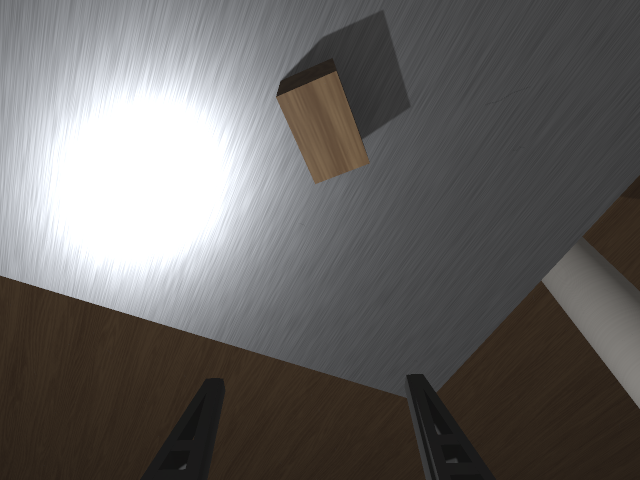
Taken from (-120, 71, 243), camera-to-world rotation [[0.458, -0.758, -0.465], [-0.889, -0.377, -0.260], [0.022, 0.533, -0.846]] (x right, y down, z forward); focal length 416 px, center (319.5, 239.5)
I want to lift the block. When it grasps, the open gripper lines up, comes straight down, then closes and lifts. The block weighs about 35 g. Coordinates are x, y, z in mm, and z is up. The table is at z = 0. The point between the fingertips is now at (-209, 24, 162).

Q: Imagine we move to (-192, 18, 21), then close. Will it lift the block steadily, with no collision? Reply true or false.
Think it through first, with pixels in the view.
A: Open fingertips: (288, 162) and (382, 161)
Their height above the table: 21 mm
Way in: clear.
The fingers overlap it by 16 mm from their tips.
They meet a corner or a slope.
That's too steep for friction to hold.
Answer: false
